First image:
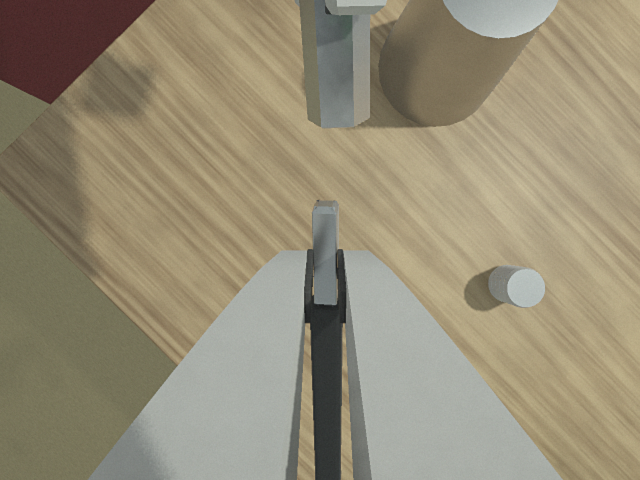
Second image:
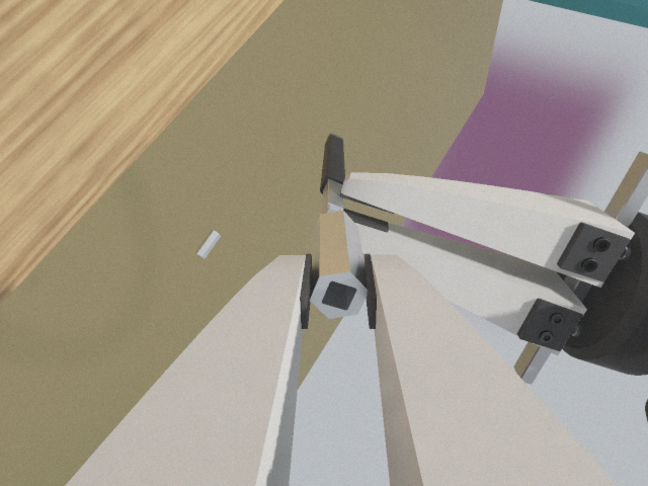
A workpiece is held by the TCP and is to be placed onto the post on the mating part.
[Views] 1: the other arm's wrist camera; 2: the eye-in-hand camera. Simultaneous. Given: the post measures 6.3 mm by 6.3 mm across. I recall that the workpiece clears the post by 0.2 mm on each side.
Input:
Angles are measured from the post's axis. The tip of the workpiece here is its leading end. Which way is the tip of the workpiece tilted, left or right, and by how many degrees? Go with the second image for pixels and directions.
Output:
Left, 2 degrees
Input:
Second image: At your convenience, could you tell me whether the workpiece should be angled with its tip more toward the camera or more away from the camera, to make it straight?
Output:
Away
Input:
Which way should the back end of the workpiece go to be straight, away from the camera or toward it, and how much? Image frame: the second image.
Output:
Toward the camera, 3 degrees.
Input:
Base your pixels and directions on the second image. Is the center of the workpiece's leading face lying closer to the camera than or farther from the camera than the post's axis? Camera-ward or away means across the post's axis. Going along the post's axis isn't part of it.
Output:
Closer
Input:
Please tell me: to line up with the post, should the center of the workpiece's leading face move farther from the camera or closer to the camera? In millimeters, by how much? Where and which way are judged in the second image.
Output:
3 mm farther
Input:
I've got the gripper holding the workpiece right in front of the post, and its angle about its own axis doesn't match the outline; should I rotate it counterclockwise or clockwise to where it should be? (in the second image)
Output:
Rotate it 3° clockwise.
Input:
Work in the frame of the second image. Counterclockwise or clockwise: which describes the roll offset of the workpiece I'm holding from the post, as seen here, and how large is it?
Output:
Counterclockwise, 3°.
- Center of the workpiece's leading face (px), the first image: (338, 119)
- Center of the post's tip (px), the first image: (325, 203)
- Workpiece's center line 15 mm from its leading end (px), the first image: (336, 49)
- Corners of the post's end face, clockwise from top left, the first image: (316, 198), (336, 199), (334, 208), (313, 207)
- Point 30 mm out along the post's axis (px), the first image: (324, 78)
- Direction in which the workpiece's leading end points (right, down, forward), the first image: [0.05, 0.85, 0.53]
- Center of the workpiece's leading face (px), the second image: (335, 230)
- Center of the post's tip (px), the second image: (332, 214)
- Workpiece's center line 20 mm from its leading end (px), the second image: (337, 263)
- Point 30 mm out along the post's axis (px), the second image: (331, 251)
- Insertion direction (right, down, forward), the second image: [0.02, -0.42, 0.91]
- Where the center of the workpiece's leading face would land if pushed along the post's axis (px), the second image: (335, 206)
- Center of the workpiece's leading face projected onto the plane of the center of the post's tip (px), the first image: (338, 203)
